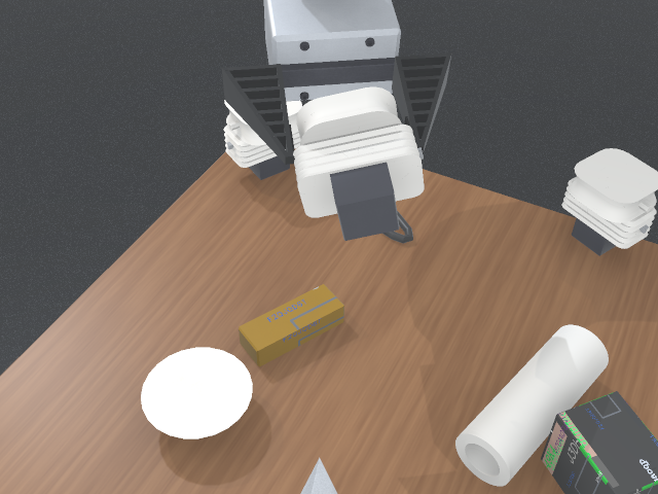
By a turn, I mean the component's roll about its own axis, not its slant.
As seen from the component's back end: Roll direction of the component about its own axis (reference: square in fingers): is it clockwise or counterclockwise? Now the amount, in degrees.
clockwise, 11°
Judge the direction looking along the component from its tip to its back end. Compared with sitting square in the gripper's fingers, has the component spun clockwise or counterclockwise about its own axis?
counterclockwise
